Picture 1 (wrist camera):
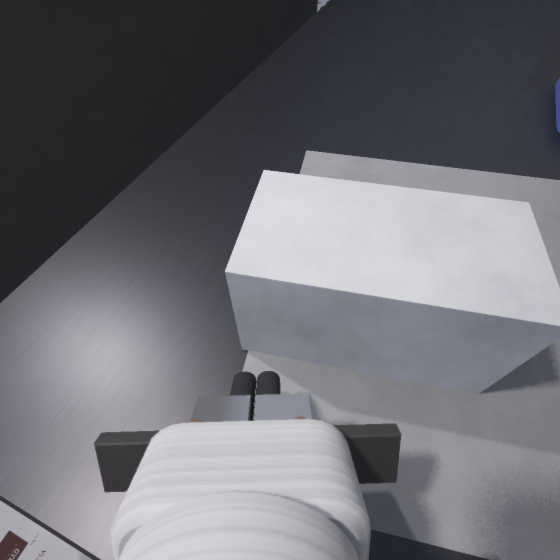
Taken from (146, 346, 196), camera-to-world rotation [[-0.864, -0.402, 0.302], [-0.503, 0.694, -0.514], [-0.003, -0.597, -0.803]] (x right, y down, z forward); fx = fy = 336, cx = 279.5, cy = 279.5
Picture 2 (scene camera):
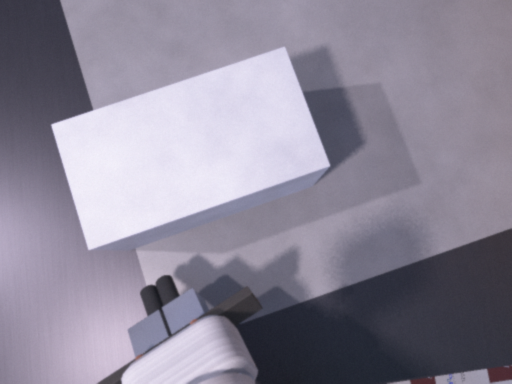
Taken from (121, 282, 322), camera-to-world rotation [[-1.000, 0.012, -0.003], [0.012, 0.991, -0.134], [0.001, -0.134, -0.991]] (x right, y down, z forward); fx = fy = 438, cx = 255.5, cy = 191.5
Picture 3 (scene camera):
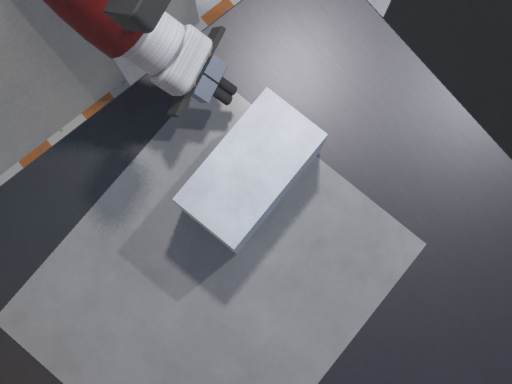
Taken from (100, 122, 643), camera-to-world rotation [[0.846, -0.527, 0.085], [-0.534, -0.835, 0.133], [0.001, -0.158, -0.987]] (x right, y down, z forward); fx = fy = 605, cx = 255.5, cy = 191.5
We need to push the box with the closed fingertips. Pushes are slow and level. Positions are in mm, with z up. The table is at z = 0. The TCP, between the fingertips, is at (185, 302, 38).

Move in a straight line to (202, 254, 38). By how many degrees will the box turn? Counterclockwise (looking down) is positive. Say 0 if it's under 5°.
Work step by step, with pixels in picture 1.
The push goes from (256, 379) to (275, 293).
In picture 1, it goes mostly up.
The center of mass is at (371, 282).
The push's line passes left of the center of mass.
Pushing up, left of the center of mass, turns it clockwise.
Answer: -14

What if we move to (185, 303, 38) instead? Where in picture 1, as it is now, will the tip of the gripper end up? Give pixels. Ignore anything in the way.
(255, 381)
